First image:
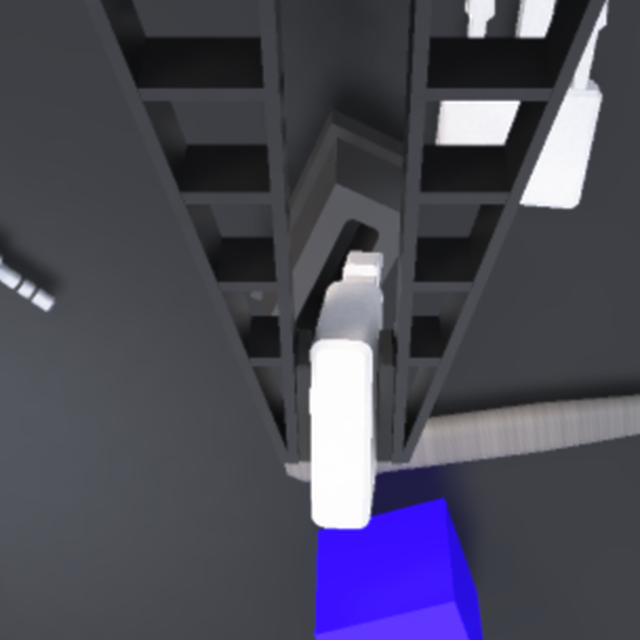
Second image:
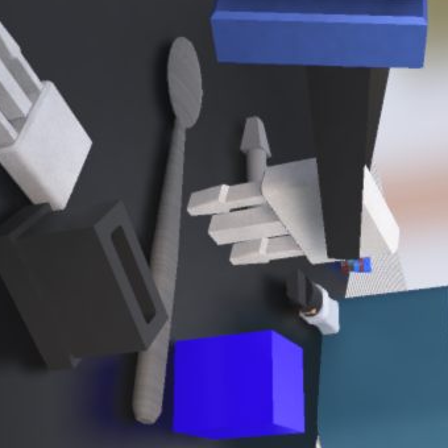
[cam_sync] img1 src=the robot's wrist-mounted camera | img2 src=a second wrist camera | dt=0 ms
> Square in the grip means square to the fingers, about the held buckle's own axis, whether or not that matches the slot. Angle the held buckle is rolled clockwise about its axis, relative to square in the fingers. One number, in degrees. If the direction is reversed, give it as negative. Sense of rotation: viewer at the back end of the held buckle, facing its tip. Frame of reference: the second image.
0
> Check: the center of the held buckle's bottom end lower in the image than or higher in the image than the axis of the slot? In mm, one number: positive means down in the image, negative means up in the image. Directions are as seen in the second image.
-8.7
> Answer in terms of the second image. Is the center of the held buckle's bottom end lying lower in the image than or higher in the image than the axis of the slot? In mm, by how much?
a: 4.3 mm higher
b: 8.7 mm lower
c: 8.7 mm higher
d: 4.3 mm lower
c
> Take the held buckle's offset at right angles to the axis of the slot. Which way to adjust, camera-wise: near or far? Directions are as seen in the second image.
Far.
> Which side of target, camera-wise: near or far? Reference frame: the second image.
Near.
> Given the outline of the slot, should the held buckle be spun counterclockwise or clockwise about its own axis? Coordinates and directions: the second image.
Clockwise
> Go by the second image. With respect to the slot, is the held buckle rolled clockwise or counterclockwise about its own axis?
Counterclockwise
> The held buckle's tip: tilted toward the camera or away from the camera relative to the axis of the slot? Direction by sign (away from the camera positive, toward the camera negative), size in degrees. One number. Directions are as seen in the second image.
8
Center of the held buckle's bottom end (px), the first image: (364, 318)
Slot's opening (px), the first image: (333, 285)
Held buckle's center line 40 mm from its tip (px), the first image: (343, 425)
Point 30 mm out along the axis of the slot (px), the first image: (332, 366)
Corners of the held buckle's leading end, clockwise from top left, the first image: (349, 251), (382, 252), (379, 381), (348, 380)
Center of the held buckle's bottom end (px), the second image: (213, 230)
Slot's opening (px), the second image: (134, 275)
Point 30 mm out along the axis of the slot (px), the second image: (238, 261)
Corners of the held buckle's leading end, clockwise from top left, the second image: (191, 192), (238, 248), (234, 265), (186, 209)
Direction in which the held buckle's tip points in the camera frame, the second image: [-0.92, 0.10, 0.39]
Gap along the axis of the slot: 25.3 mm
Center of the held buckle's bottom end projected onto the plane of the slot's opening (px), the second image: (125, 243)
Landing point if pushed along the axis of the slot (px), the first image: (363, 252)
